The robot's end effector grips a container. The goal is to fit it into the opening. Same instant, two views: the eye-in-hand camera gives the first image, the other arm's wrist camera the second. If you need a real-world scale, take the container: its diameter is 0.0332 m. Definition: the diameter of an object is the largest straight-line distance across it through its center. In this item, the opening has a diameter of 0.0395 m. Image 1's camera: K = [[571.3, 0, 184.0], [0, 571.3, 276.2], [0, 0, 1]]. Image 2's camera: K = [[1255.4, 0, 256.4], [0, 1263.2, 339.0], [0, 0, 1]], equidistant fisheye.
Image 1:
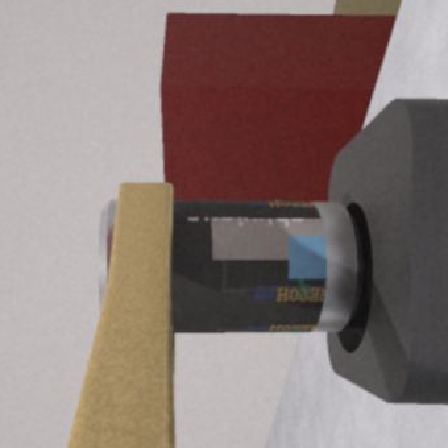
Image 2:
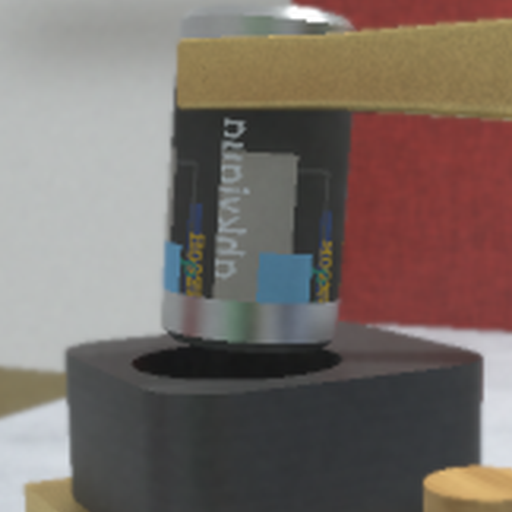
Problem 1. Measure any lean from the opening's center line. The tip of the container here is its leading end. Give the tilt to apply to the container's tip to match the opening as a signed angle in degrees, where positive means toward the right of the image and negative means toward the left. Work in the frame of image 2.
+5°
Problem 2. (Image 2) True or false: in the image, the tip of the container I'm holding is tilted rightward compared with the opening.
False
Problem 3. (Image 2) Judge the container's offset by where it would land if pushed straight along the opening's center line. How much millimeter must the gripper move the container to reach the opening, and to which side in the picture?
2.1 mm to the left
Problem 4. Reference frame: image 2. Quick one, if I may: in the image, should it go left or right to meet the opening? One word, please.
left
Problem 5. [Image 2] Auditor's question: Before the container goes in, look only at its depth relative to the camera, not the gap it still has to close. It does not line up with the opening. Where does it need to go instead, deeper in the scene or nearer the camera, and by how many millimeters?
Nearer the camera, 3.7 mm
